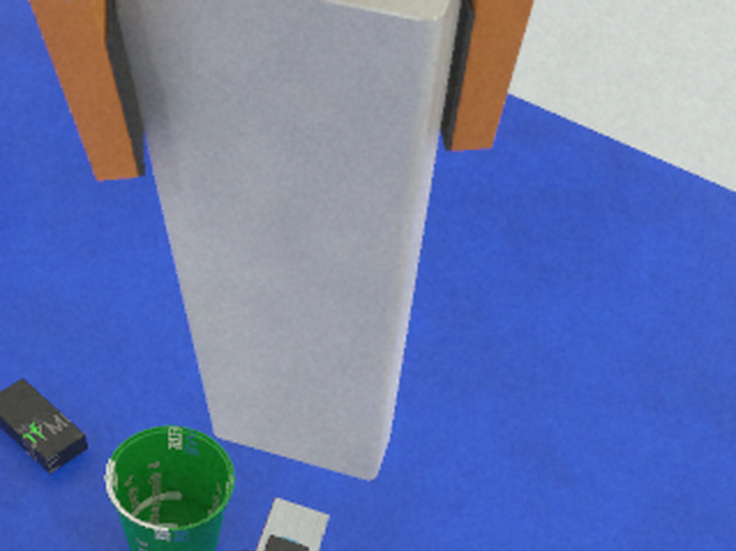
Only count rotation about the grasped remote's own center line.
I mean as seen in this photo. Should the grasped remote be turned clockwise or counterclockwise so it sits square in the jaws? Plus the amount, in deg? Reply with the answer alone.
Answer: Counterclockwise, 24.2°
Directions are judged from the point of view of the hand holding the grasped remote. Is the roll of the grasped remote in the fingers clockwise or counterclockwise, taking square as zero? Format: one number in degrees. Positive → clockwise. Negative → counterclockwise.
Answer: 24.2
